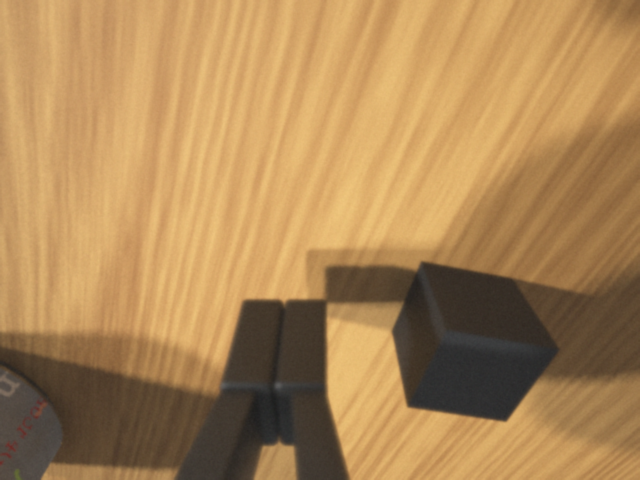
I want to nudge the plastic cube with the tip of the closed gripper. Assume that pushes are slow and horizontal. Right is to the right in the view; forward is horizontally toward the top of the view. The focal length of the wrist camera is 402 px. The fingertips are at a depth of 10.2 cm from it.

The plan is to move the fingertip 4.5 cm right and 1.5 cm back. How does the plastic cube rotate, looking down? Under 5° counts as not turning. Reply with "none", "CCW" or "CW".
CCW

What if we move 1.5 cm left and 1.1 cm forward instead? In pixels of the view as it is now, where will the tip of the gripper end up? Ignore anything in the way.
(221, 294)

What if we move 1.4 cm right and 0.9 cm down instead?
(340, 305)

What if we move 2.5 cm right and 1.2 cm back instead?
(381, 362)
